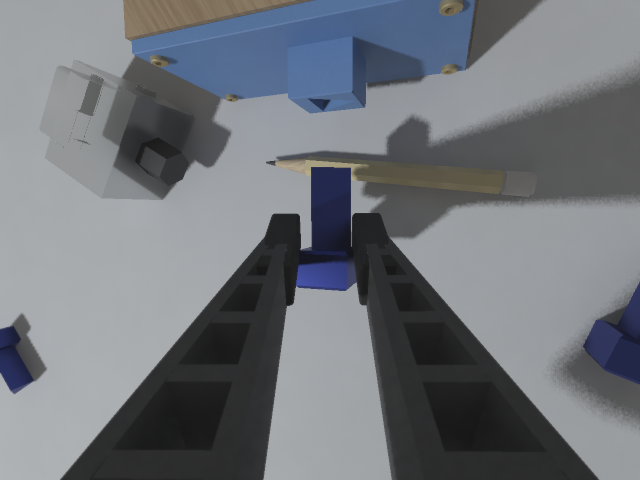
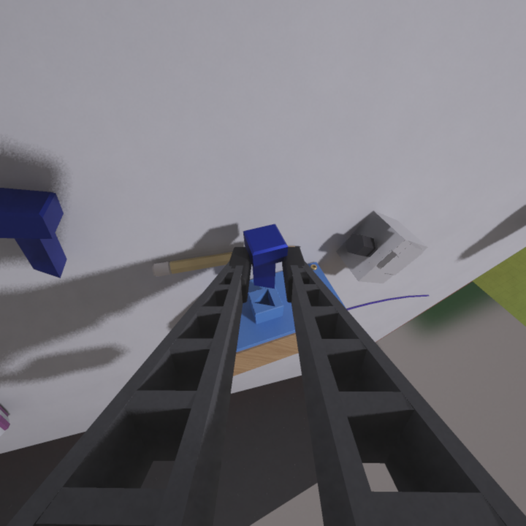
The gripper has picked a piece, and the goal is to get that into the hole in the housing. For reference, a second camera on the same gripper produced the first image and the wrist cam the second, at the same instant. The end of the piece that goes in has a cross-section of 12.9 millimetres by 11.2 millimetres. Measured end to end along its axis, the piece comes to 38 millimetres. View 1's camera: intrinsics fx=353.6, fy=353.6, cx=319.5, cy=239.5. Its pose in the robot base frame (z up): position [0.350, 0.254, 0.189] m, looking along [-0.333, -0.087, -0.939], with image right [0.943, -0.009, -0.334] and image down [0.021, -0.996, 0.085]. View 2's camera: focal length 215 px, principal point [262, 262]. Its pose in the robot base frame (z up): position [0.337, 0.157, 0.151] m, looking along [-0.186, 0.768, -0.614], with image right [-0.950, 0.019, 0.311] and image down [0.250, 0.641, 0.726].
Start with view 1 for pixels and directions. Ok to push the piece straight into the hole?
Yes. It's lined up and straight, so guide it straight in.
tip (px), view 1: [328, 168]
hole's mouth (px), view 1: [328, 103]
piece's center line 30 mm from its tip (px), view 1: [329, 260]
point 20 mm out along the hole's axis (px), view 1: [329, 167]
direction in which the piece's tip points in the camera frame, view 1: [-0.01, -1.00, -0.08]
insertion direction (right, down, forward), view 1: [-0.01, -1.00, -0.09]
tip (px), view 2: [265, 282]
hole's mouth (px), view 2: [265, 299]
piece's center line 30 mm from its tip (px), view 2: [264, 248]
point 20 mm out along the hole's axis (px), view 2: [265, 282]
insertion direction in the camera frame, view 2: [0.02, 0.64, 0.77]
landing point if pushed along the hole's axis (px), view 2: [265, 298]
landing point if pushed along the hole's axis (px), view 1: [328, 103]
